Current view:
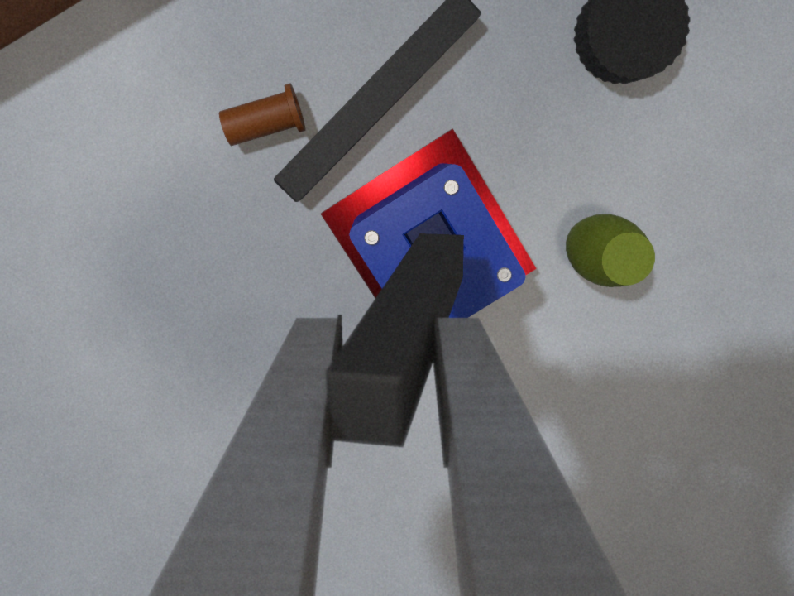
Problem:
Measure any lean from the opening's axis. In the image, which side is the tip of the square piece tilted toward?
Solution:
Right

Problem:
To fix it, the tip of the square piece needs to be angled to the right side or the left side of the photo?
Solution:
It needs to be angled to the left side.

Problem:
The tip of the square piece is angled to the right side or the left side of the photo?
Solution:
It is angled to the right side.

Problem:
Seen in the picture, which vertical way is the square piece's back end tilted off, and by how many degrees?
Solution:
Down, 7°

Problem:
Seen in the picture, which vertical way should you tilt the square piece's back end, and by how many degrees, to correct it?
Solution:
Up, 7°

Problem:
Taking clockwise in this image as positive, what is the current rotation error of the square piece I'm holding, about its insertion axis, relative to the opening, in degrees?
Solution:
+32°

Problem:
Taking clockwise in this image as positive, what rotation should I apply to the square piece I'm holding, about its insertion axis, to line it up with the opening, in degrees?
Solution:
-32°

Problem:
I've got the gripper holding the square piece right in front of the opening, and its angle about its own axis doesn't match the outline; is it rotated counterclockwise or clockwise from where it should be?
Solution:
It's rotated 32° clockwise from where it should be.
